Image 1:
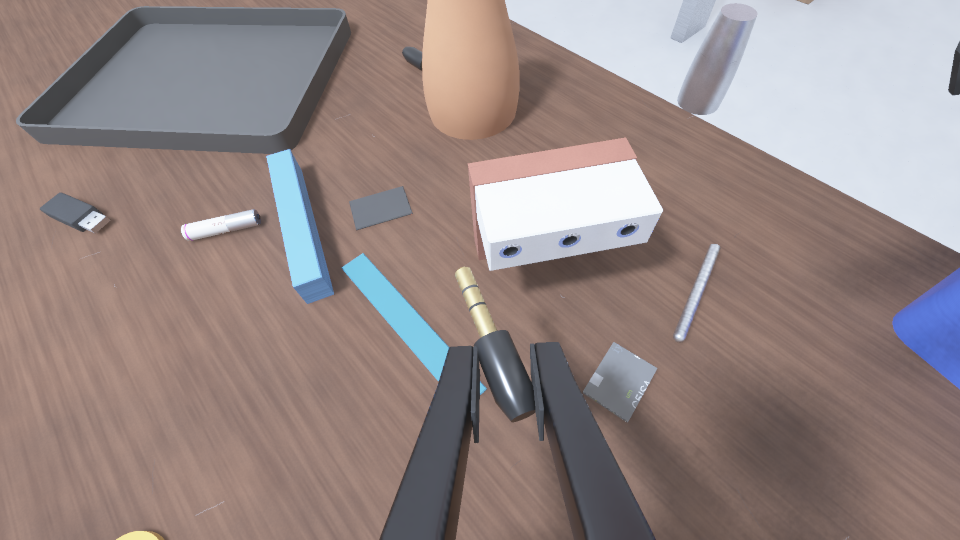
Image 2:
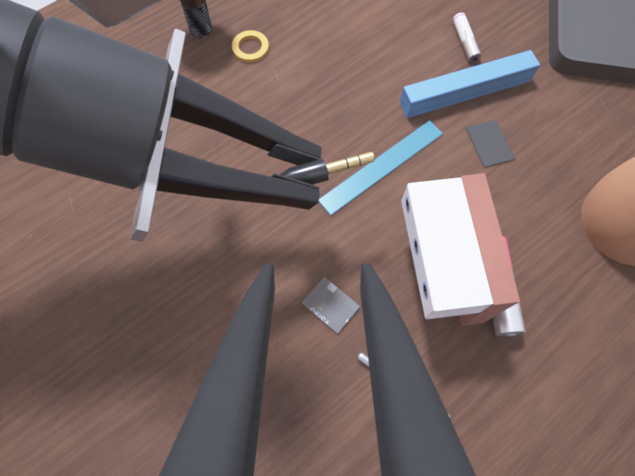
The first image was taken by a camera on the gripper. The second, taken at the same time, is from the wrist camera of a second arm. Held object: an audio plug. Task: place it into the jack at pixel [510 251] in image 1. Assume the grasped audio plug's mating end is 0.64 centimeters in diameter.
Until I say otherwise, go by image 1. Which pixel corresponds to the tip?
(461, 270)
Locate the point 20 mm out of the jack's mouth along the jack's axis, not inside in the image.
(521, 289)
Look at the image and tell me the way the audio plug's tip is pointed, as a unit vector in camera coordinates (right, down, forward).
[-0.35, -0.79, 0.51]
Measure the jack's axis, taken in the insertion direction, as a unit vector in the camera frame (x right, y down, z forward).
[-0.18, -0.83, 0.53]
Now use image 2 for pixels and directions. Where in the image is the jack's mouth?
(407, 204)
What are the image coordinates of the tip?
(373, 156)
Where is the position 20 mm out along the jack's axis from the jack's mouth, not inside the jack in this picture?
(375, 208)
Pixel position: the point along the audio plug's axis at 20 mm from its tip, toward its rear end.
(341, 165)
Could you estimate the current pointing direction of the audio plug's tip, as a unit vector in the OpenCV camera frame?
[0.96, -0.28, 0.11]
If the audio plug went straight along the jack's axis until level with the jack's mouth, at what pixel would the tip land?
(406, 152)
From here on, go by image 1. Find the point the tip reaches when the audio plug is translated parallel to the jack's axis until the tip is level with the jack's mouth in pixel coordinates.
(454, 229)
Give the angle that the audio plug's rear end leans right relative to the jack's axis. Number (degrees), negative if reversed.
10
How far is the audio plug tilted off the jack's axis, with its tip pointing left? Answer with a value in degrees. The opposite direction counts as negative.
10
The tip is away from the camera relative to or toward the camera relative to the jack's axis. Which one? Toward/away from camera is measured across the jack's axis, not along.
toward
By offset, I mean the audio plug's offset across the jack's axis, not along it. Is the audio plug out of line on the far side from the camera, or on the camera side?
On the camera side, 24.8 mm.
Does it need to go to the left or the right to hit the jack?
right
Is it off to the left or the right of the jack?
left
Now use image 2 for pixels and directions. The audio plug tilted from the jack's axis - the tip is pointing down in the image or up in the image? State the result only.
up
